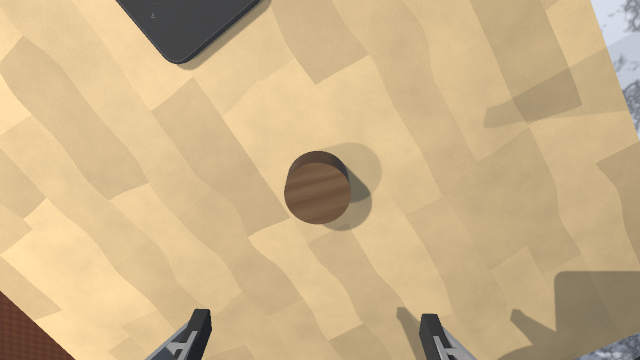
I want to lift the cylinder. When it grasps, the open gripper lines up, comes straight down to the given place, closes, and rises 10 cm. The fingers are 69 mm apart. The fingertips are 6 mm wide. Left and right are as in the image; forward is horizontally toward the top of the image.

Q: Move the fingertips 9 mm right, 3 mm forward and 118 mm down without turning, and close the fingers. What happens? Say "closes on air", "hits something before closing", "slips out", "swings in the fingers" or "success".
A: success
